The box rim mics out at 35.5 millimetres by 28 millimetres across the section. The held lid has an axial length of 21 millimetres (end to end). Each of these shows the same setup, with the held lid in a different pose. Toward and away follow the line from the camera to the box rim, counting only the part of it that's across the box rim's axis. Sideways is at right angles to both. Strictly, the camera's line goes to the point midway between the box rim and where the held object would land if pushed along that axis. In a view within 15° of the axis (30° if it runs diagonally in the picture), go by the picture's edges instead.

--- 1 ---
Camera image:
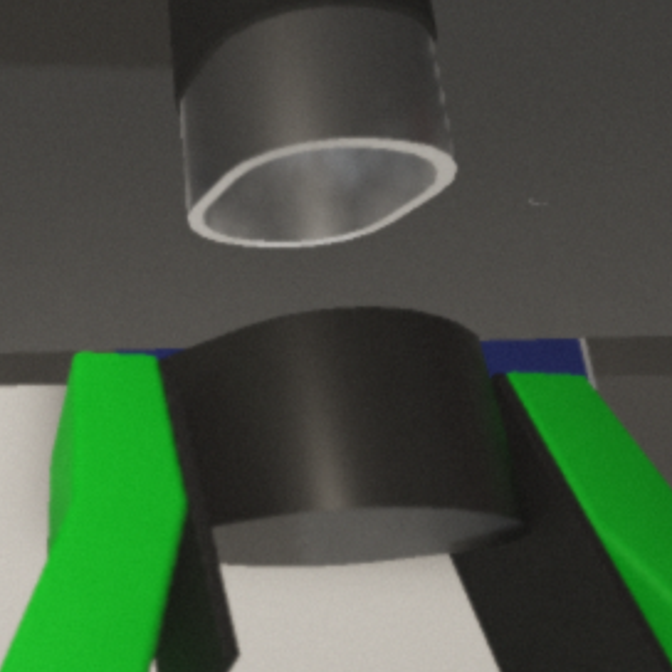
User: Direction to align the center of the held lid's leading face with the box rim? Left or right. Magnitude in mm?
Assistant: 4 mm right
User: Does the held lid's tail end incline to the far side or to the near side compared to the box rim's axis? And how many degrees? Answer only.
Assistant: 6 degrees to the near side
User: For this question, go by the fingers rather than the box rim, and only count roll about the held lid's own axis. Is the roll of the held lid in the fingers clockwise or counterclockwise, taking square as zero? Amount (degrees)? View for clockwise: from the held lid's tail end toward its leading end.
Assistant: 30 degrees clockwise
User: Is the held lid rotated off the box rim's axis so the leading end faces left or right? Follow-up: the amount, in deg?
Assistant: 3 degrees left
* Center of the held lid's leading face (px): (298, 367)

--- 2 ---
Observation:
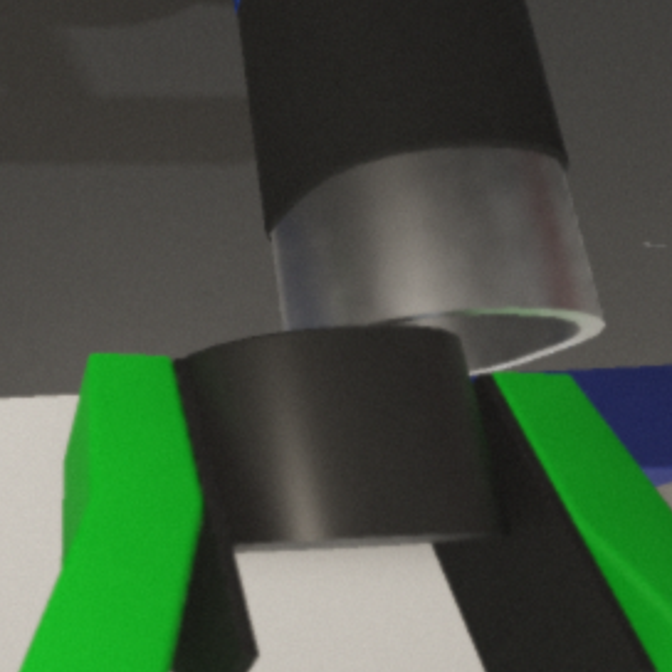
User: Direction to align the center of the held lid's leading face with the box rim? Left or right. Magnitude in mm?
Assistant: 15 mm right
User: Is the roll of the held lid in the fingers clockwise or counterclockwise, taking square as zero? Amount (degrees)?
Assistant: 4 degrees counterclockwise
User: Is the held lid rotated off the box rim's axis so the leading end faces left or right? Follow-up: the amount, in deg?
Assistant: 3 degrees left
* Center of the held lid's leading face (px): (294, 367)

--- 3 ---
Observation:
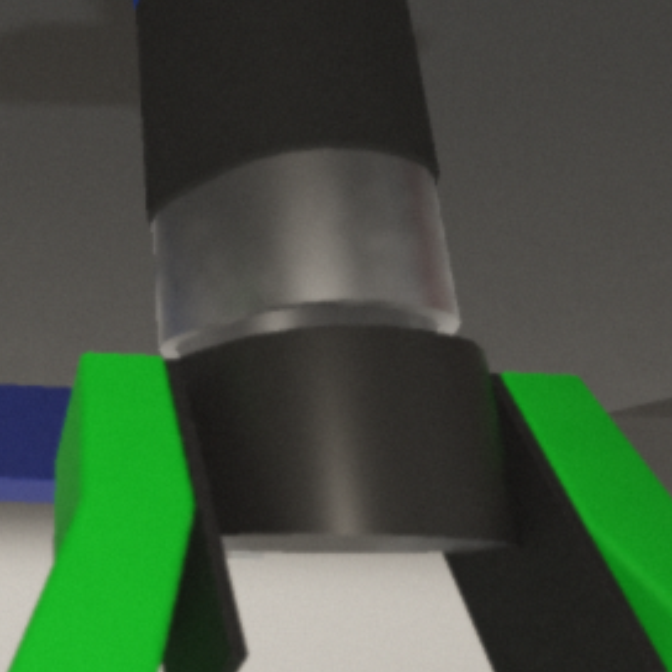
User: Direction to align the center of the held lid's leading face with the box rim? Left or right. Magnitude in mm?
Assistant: 0 mm
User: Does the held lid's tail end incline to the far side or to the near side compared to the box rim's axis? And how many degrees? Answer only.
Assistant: 0 degrees
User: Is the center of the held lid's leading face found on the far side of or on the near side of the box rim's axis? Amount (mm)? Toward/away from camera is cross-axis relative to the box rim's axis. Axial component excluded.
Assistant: 0 mm
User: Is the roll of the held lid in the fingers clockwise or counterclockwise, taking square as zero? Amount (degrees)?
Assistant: 20 degrees clockwise
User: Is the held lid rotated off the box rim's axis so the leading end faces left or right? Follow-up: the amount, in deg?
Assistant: 0 degrees
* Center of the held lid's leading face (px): (301, 367)

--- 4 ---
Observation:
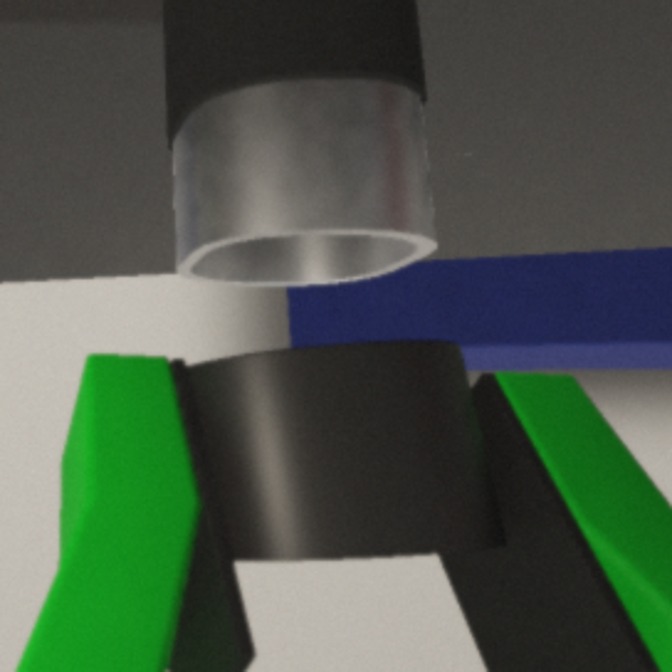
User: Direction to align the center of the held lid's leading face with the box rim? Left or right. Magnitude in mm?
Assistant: 1 mm right
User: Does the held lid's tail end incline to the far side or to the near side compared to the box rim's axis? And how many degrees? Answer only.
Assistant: 1 degree to the near side
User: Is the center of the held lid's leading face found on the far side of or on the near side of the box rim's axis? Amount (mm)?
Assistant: 3 mm to the near side
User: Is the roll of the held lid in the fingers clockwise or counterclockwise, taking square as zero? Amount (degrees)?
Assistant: 7 degrees counterclockwise
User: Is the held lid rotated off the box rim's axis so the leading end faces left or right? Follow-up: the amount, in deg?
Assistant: 6 degrees left
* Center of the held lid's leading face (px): (294, 367)

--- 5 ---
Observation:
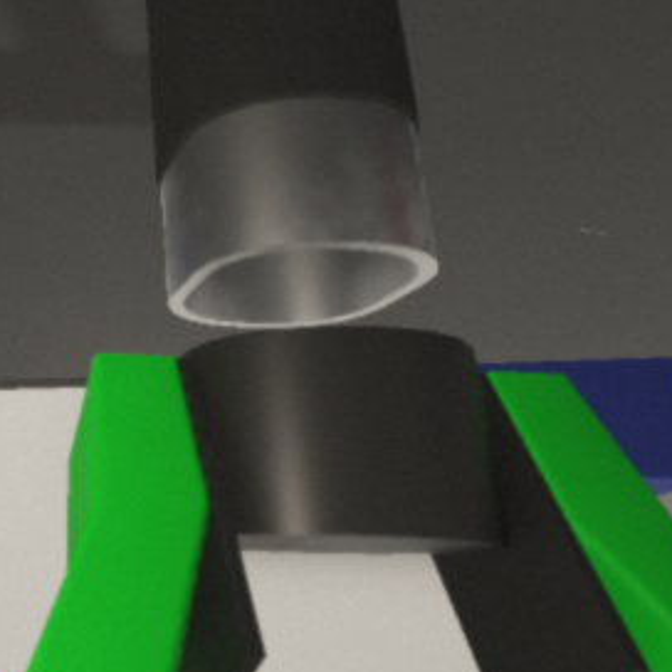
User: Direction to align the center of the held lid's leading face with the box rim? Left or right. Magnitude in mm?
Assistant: 0 mm
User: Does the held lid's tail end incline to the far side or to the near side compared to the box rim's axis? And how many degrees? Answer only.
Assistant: 0 degrees
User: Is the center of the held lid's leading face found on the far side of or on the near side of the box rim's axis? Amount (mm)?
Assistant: 0 mm
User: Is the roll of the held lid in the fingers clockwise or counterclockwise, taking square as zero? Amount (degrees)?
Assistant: 0 degrees
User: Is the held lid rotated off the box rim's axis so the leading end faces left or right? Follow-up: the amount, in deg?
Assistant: 0 degrees
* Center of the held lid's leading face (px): (301, 367)

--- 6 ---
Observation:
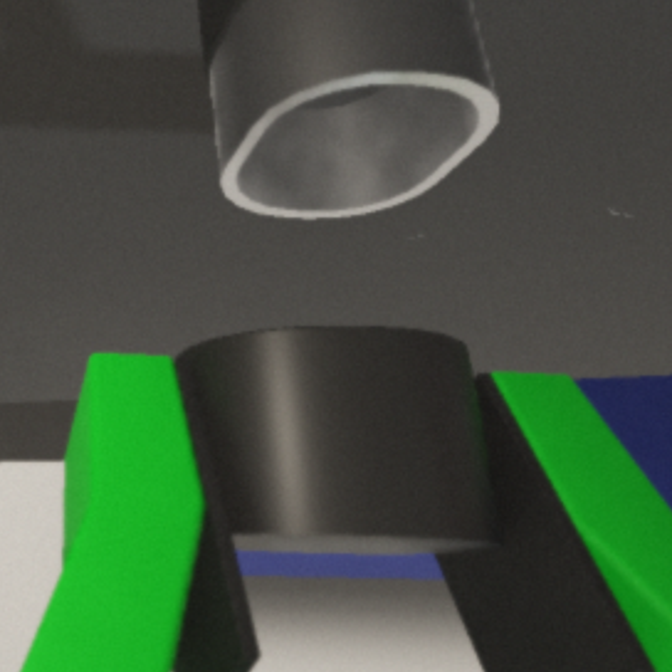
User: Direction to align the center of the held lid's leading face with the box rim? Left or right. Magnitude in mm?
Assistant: 9 mm right
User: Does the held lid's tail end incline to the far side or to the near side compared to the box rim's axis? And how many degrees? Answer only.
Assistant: 4 degrees to the far side
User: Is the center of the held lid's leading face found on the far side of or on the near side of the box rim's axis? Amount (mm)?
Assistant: 6 mm to the far side
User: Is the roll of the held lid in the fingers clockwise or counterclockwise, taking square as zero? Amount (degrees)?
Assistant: 7 degrees counterclockwise
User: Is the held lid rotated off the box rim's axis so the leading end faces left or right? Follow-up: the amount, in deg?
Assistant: 1 degree right
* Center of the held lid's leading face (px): (301, 367)

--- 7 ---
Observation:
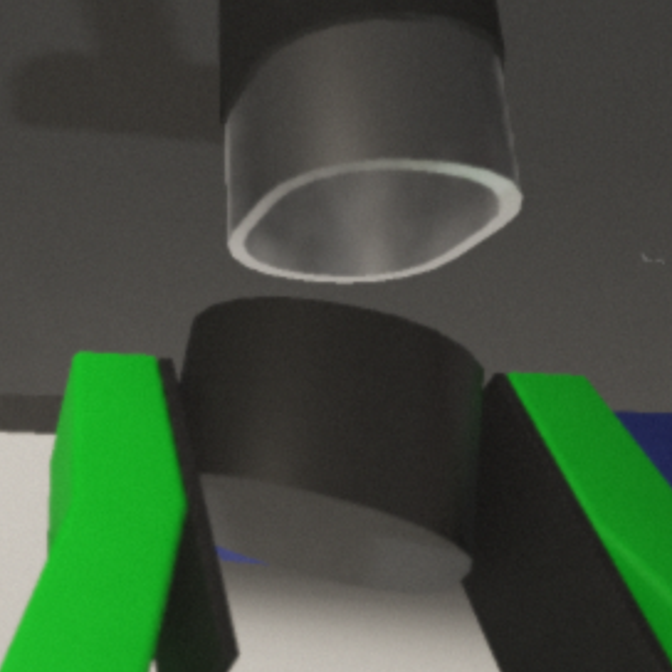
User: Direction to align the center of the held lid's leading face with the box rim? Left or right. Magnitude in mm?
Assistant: 5 mm right
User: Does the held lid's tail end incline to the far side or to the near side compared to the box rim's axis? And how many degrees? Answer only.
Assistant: 7 degrees to the near side
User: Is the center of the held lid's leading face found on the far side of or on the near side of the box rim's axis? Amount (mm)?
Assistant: 7 mm to the far side
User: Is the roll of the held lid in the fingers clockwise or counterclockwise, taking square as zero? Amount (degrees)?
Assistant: 19 degrees counterclockwise
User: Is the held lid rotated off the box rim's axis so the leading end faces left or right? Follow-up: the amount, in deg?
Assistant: 10 degrees right
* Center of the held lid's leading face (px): (325, 370)

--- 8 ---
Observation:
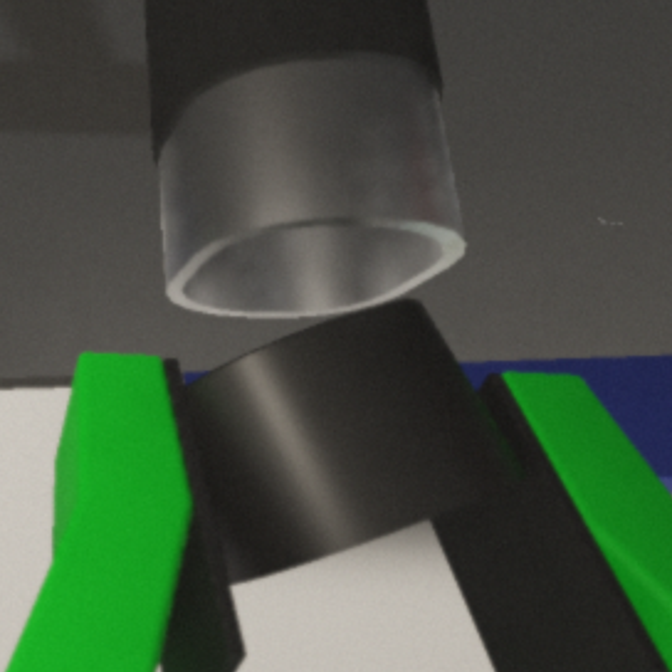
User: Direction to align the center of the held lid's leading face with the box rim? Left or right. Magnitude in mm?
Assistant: 5 mm right
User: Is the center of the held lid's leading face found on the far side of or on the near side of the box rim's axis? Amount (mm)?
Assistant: 10 mm to the far side
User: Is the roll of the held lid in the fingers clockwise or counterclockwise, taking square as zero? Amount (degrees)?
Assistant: 1 degree counterclockwise
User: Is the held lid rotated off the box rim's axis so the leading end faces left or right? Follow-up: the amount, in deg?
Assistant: 21 degrees left
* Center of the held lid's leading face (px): (270, 369)
